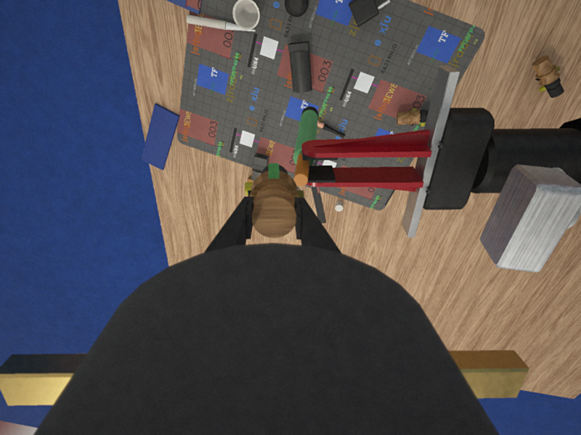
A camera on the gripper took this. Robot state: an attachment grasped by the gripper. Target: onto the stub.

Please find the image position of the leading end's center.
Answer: (274, 177)
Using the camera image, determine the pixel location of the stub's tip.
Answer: (300, 180)
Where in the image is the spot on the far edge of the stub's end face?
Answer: (299, 186)
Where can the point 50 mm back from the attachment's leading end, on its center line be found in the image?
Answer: (274, 209)
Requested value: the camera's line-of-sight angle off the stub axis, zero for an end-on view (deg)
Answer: 29°
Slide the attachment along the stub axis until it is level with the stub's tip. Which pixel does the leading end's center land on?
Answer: (276, 169)
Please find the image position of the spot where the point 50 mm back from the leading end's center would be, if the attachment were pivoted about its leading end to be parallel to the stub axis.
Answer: (260, 227)
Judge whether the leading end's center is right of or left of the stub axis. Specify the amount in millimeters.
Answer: left, 16 mm
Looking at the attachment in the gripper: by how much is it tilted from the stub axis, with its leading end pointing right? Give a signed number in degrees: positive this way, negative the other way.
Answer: -5
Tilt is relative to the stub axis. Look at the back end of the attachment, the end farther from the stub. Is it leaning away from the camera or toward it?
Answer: Toward it
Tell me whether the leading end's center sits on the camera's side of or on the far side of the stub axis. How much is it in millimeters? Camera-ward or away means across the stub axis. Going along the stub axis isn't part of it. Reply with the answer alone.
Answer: camera's side, 4 mm
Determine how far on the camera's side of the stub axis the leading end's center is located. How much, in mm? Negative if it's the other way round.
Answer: 4
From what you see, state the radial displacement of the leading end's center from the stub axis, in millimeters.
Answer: 17 mm
